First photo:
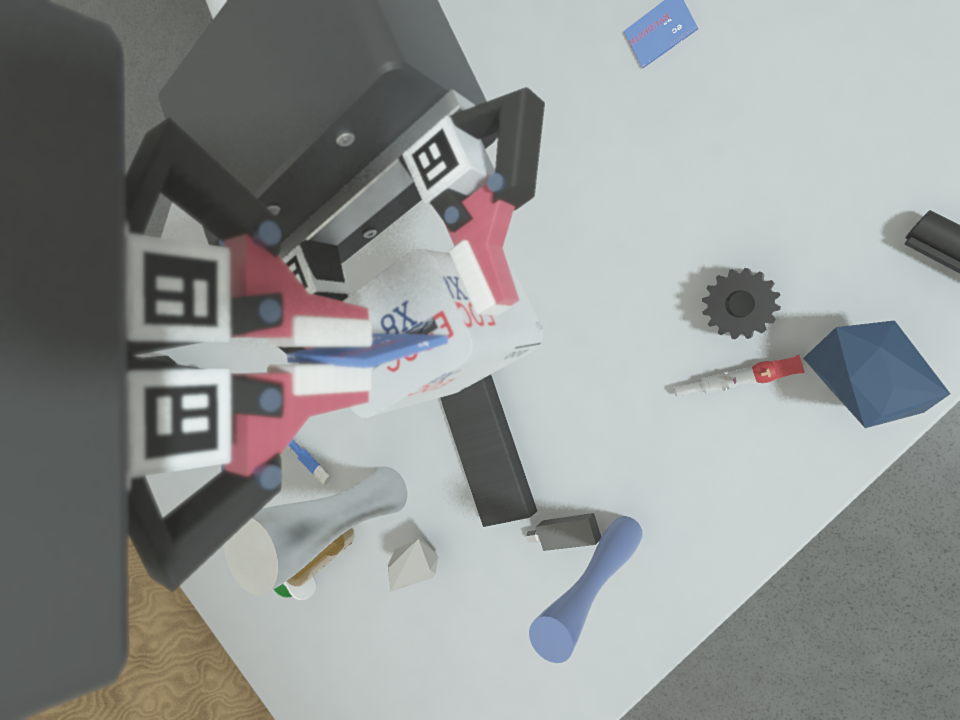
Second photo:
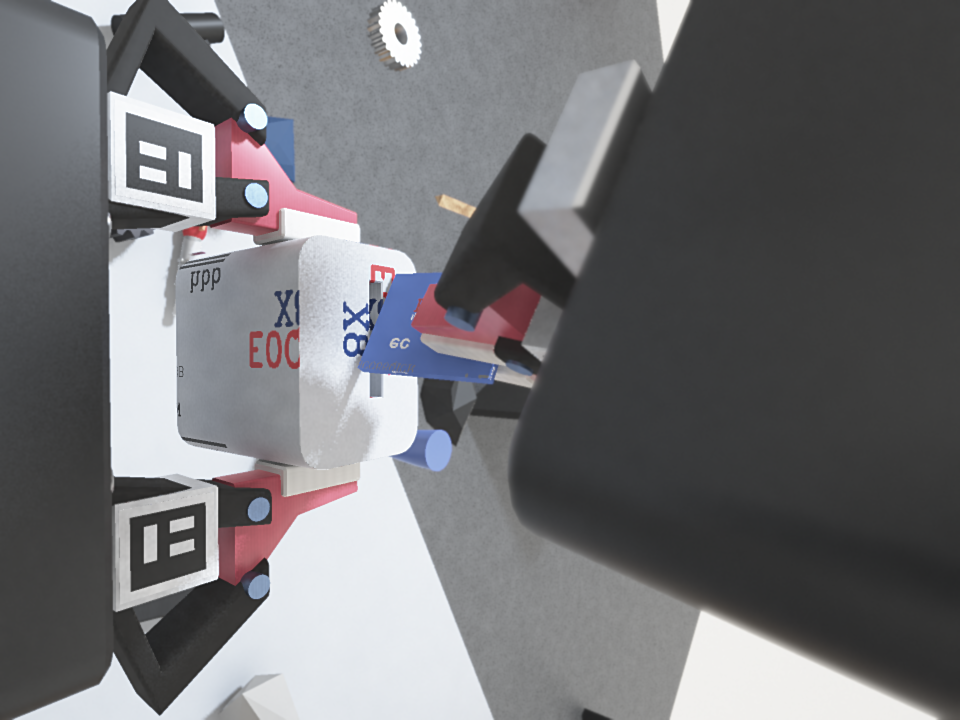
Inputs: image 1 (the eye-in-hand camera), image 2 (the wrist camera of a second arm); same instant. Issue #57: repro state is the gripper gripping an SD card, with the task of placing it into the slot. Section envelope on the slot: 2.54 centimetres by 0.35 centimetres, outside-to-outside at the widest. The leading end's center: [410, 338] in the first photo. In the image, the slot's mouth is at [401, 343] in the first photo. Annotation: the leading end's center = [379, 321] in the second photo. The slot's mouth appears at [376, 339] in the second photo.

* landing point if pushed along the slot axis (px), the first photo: [412, 337]
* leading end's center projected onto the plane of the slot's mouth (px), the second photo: [377, 321]
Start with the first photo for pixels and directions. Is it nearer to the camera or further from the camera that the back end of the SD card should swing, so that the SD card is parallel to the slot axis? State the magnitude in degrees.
nearer, 1 degree
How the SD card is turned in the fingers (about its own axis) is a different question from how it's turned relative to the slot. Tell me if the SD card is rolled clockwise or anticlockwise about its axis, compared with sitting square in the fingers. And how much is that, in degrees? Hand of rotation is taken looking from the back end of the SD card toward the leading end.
clockwise, 3 degrees
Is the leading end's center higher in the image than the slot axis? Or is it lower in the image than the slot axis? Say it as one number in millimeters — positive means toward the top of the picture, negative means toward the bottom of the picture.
1.2
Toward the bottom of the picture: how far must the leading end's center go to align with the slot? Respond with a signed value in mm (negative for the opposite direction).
1.2
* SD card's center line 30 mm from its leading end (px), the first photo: [331, 359]
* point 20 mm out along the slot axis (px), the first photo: [350, 349]
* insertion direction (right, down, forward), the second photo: [-0.82, -0.01, 0.58]
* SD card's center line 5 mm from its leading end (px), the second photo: [397, 321]
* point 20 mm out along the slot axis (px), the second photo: [447, 338]
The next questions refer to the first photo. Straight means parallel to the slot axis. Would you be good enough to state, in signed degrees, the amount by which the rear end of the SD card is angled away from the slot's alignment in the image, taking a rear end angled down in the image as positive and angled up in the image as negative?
+6°
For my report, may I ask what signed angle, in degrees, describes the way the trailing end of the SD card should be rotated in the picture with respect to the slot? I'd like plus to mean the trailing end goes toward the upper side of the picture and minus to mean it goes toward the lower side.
+6°
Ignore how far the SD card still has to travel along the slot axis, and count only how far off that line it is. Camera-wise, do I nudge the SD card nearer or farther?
farther
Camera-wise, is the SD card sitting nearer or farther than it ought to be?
nearer
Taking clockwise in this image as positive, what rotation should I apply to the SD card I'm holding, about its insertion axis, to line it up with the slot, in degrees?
-29°
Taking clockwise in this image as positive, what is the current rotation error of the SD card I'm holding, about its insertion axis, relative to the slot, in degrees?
+29°
